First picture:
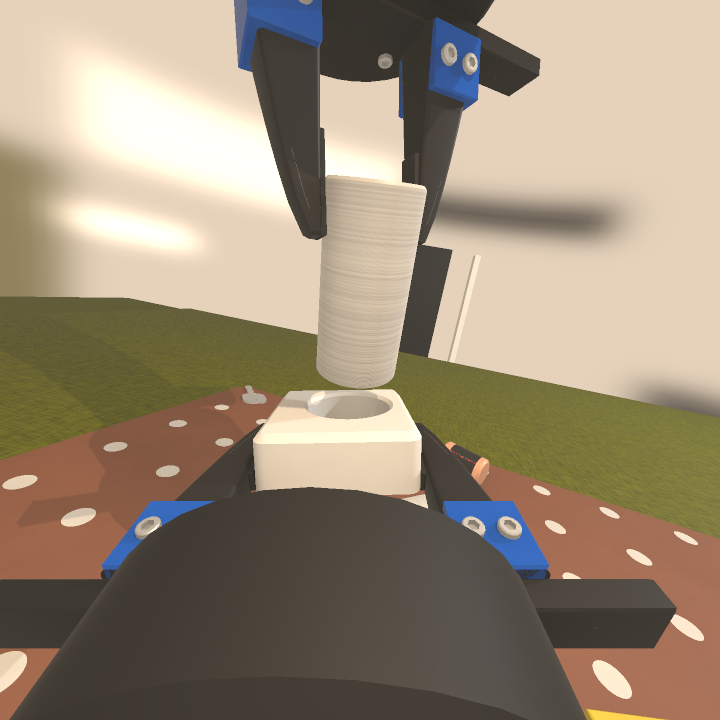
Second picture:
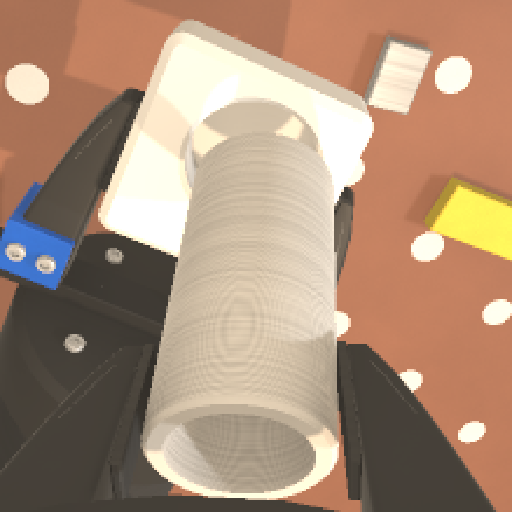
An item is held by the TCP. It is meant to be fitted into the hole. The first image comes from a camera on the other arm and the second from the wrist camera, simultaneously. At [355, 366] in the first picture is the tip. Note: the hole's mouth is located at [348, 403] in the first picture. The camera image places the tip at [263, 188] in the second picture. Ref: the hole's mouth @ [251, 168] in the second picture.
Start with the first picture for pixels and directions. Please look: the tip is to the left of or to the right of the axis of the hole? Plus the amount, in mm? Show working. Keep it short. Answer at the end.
Tip at [355, 366], hole at [348, 403]
Gap along the axis ≈ 13.7 mm
Pushed straight in, it lands at [356, 402]
Its miss has a component of 7.1 px right
Scale that way ≈ 2.66 px/mm
Offset = 7.1 / 2.66 = 2.7 mm
Final answer: 2.7 mm right

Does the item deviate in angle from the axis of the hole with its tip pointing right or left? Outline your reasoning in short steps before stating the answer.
Tip at [355, 366]
50 mm back along its center line: [371, 221]
If it were straight, that would be at [354, 224]
The difference has a component of 15.5 px right
At about 3.11 px/mm, that's 15.5 / 3.11 = 5.0 mm
Its back end leans asin(5.0 / 50) = 6° that way, so its tip points left
Final answer: Left

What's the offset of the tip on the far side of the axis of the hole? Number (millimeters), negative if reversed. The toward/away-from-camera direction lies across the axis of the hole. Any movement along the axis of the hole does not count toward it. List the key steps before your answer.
The first picture: tip at [355, 366], hole at [348, 403]
The second picture: tip at [263, 188], hole at [251, 168]
Let g be the gap along the axis, d the offset away from the first picture's camera, and s the offset to the right in the first picture
s ≈ 2.7 mm
In the first picture it looks 13.6 mm out along the axis: 0.95 g + 0.3 d = 13.6
In the second picture it looks 4.0 mm out along the axis: 0.35 g - 0.9 d + 0.28 s = 4.0
Solving: g = 13.8 mm, d = 1.7 mm
Final answer: 1.7

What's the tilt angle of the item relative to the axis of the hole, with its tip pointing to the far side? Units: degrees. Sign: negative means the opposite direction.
18
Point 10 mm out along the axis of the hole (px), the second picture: [249, 184]
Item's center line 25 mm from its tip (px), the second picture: [255, 277]
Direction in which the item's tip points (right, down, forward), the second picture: [0.03, -0.66, 0.75]
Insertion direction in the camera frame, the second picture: [-0.01, -0.38, 0.93]
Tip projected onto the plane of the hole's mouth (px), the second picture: [265, 166]

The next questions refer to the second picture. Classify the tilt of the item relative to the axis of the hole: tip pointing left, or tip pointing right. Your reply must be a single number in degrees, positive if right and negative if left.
0
